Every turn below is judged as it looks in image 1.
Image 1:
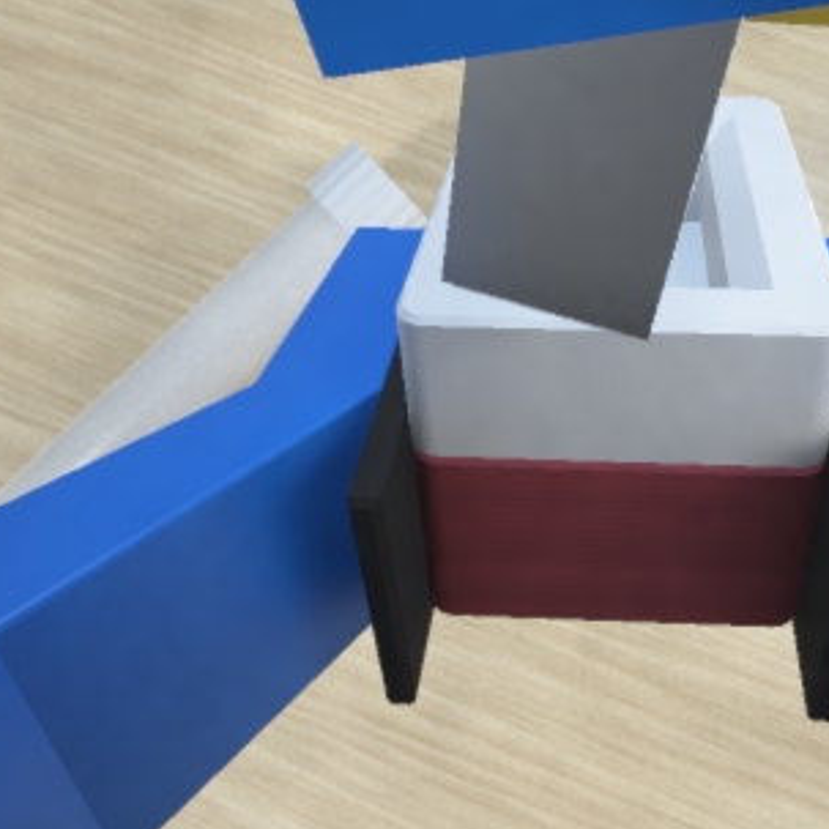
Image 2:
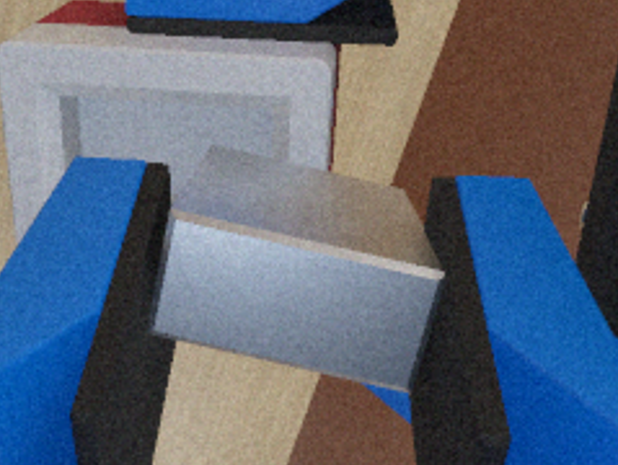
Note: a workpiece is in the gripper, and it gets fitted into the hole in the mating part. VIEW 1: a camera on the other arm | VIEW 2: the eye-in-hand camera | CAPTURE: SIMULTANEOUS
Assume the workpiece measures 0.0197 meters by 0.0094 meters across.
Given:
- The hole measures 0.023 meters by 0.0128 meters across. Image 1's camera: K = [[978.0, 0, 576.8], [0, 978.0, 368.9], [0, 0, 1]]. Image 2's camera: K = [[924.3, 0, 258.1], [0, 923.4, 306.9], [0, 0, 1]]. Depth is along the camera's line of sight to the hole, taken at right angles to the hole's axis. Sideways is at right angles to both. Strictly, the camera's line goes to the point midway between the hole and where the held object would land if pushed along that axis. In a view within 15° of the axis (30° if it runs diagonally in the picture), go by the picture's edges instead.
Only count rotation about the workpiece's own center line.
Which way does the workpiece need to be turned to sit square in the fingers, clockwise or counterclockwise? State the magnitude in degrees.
counterclockwise, 10°

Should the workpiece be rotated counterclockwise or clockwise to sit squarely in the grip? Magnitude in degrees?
counterclockwise, 10°
